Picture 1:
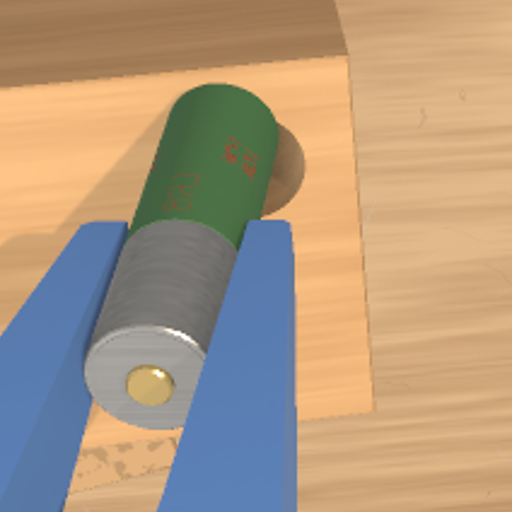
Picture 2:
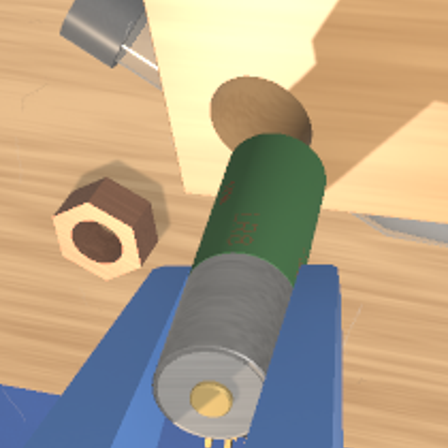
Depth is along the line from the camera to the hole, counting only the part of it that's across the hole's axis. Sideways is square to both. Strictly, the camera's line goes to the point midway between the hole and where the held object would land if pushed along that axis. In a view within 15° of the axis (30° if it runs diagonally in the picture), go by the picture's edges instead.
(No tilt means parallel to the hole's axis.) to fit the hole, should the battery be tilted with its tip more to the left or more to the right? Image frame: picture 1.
left

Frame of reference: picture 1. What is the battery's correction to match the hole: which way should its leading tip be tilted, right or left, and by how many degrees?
Left, 12 degrees

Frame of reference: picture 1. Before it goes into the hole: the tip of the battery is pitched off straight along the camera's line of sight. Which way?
Toward the lens

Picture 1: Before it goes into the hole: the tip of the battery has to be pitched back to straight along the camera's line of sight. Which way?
Away from the lens

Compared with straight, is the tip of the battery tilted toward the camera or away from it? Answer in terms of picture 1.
The tip is tilted 5° toward the camera.

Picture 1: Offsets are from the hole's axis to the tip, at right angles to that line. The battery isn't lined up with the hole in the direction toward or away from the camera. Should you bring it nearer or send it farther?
Farther

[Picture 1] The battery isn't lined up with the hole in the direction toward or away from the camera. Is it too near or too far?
Too near

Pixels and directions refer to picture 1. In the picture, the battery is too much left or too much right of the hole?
Too much left

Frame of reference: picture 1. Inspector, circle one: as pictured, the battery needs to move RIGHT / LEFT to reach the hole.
Right

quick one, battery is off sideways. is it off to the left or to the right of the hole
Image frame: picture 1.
to the left
